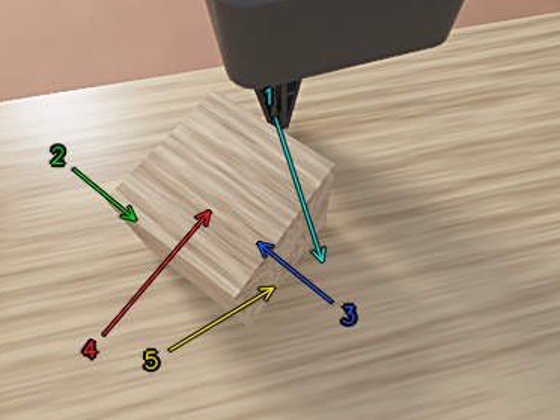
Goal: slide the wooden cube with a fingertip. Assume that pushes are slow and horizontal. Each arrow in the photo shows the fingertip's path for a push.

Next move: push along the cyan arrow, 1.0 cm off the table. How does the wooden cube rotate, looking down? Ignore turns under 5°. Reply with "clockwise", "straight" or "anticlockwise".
clockwise
